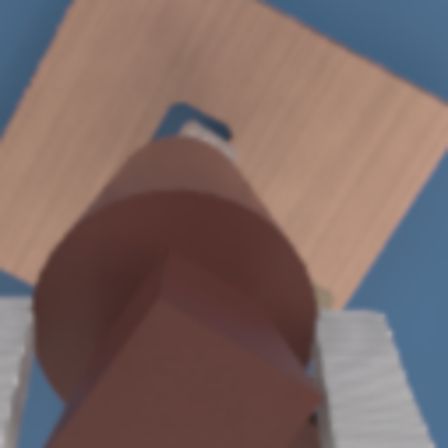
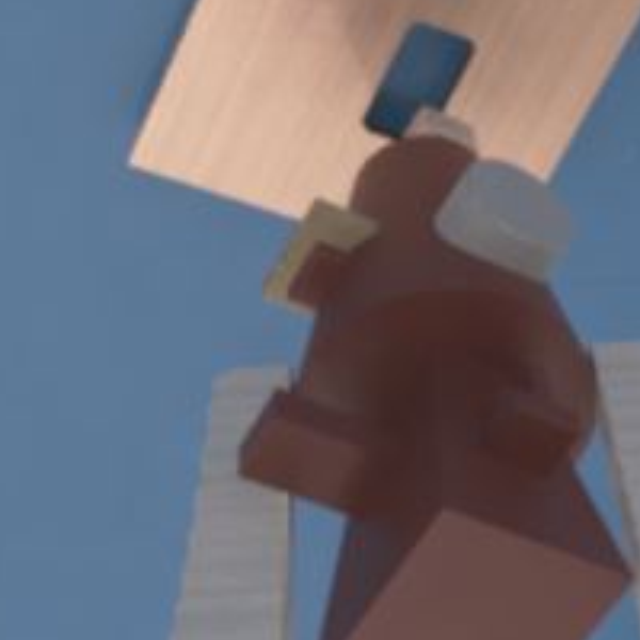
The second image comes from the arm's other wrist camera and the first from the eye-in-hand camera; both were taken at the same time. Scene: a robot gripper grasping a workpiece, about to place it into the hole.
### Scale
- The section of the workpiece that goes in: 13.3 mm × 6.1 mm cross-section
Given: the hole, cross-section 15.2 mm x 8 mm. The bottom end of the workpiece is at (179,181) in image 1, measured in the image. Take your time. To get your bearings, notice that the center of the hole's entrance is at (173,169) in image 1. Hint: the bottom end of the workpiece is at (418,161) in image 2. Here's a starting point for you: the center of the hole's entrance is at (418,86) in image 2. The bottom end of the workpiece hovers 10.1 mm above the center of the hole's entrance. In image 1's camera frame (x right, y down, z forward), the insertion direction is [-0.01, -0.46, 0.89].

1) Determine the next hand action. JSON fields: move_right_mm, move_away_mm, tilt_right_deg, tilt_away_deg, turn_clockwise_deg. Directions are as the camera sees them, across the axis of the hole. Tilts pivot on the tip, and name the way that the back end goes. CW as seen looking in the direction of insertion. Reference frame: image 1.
{"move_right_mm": -0.7, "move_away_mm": 2.6, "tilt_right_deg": 0, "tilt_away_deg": 0, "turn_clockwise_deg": -5}
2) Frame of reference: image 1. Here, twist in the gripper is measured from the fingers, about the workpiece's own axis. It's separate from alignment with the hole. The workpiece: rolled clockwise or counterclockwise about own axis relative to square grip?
clockwise
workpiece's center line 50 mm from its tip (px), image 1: (171,408)
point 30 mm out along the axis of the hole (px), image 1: (169,280)
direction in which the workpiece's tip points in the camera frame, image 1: [-0.01, -0.46, 0.89]
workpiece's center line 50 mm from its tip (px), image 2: (460,569)
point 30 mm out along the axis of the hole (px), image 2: (438,268)
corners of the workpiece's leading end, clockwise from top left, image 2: (423,104), (473,126), (414,215), (365,195)
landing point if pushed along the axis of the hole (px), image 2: (412,106)
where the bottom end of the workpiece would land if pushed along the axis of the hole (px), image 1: (180,148)
